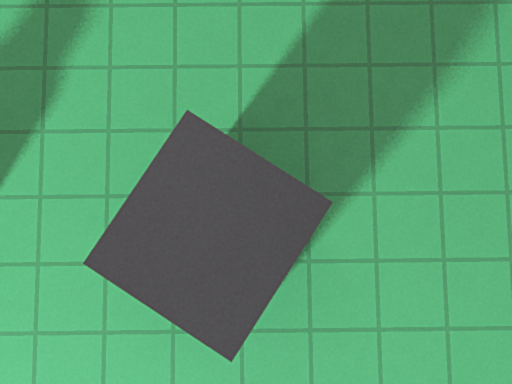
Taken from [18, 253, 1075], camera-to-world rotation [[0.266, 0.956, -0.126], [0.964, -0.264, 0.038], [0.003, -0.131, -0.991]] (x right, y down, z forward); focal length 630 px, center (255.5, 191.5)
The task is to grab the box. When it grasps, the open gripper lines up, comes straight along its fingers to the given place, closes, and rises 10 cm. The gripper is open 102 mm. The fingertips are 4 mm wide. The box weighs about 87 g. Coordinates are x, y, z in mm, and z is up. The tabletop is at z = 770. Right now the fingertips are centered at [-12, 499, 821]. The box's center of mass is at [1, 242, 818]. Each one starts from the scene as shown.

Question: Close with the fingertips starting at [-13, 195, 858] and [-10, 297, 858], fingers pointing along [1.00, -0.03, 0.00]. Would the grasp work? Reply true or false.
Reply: false

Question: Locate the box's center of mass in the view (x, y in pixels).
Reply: [217, 240]

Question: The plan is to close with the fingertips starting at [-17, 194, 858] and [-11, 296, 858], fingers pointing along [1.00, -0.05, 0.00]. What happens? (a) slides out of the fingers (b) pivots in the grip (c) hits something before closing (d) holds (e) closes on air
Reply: a

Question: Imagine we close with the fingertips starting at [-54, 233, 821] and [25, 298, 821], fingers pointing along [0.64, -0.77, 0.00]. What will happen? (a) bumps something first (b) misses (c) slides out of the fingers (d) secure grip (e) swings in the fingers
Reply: d
